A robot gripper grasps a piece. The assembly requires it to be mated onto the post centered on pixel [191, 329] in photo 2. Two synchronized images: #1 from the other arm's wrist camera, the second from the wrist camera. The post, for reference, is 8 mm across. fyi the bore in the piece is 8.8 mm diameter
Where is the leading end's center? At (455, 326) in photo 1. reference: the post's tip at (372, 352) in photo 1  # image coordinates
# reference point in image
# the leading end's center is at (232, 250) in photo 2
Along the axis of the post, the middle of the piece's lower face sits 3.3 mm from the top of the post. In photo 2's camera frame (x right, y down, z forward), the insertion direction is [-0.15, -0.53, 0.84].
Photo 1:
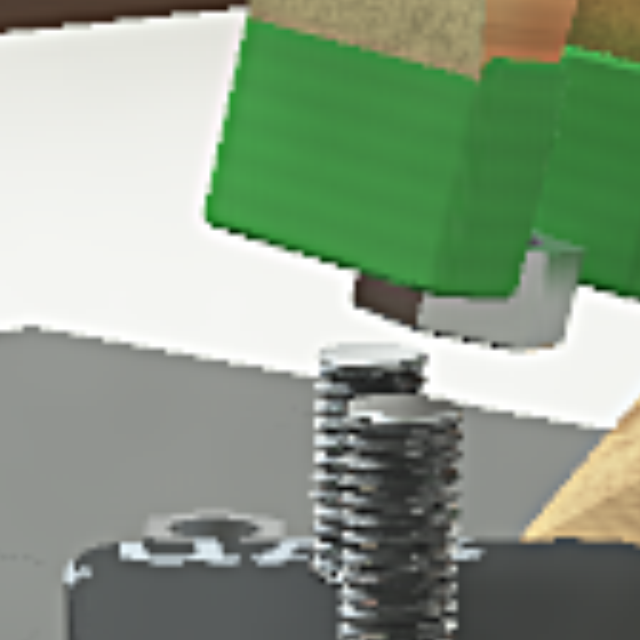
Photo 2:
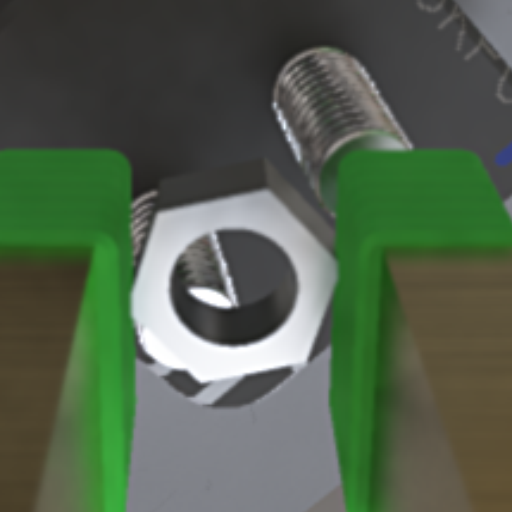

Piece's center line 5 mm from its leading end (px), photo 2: (233, 278)
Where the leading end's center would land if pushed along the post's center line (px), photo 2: (224, 228)
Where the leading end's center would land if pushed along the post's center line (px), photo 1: (454, 373)
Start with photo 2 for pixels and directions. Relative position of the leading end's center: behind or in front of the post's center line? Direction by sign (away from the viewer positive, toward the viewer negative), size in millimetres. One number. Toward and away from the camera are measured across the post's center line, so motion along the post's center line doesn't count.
-7.8
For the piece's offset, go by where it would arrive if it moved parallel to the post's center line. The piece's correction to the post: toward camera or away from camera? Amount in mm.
Away from camera, 7.8 mm.
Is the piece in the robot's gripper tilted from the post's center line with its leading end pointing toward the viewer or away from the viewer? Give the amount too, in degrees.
9.8° away
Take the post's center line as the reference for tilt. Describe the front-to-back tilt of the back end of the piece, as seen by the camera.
Leaning toward the camera
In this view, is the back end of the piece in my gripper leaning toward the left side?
Yes
